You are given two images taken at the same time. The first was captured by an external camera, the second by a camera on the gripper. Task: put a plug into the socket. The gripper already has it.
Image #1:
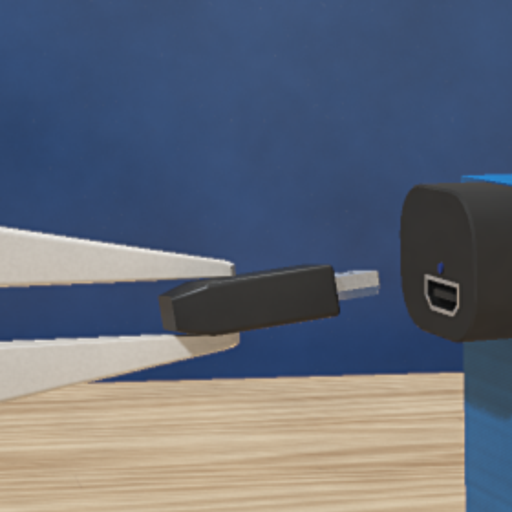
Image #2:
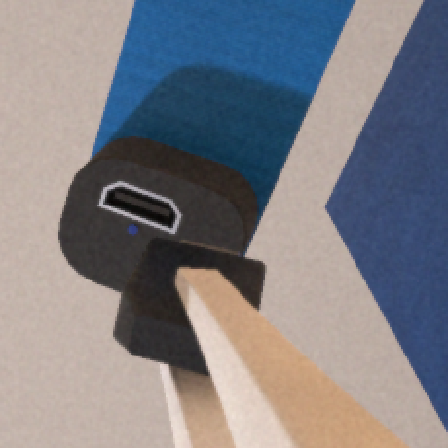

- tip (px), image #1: (369, 282)
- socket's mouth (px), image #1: (442, 296)
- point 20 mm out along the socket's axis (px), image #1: (340, 302)
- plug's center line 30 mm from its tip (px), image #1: (214, 306)
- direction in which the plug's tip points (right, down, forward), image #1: [0.89, -0.17, 0.42]
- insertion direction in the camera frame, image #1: [0.87, -0.09, 0.48]
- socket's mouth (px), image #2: (141, 205)
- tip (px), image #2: (208, 256)
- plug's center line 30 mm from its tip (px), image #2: (184, 322)
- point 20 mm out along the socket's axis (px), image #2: (110, 244)
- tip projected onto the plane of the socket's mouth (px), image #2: (217, 239)
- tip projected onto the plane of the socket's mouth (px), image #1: (410, 279)
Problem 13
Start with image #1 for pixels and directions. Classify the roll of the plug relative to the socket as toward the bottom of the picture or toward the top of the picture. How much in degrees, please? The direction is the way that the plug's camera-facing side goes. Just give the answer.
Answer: up, 6.6°
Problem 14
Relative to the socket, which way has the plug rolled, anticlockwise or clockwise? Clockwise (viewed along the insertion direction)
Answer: anticlockwise
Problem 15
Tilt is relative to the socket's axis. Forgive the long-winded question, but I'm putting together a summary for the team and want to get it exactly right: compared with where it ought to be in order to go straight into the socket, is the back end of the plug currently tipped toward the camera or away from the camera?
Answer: Away
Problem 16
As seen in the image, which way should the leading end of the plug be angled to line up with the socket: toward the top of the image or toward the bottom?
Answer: bottom
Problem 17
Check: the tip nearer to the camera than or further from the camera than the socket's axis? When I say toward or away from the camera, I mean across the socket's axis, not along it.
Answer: further
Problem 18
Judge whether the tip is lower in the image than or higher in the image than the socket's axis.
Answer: higher
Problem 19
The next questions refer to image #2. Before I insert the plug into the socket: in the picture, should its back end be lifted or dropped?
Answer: Dropped
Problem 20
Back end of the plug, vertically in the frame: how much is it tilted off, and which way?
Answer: 4.9°, up
